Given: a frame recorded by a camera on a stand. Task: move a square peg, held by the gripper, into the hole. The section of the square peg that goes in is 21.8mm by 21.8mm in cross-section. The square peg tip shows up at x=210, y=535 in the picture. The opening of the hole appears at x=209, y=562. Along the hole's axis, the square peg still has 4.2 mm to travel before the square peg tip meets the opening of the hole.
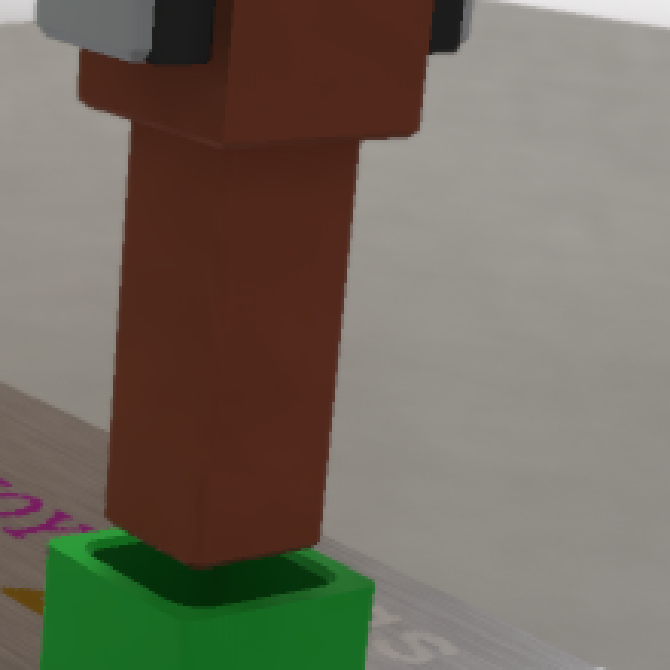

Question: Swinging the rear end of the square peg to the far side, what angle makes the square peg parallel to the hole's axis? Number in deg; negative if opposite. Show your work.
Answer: If it were straight, the square peg would be seen about 70° from end-on
It's seen about 70° from end-on
Its rear end leans 70 - 70 = 0°
Answer: 0
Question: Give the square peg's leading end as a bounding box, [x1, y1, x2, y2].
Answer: [107, 502, 315, 570]
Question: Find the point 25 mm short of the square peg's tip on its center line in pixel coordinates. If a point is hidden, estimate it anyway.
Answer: x=226, y=353
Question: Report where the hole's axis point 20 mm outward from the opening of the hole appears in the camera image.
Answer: x=222, y=419
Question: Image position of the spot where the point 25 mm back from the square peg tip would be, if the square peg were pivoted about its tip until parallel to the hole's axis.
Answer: x=226, y=353
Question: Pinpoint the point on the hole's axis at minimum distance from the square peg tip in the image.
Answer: x=212, y=532
